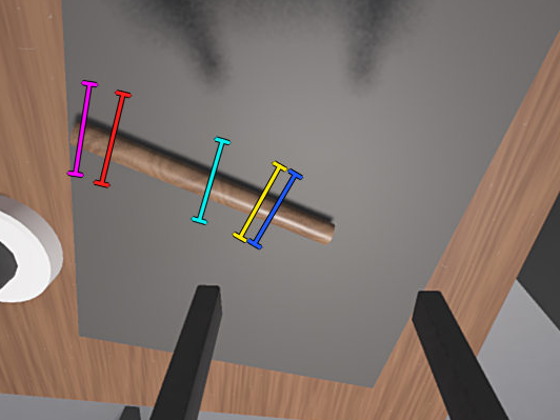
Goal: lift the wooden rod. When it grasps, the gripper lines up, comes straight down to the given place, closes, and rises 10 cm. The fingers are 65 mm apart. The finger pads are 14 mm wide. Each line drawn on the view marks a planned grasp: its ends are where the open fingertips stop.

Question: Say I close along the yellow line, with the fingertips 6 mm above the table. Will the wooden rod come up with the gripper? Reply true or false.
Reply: true
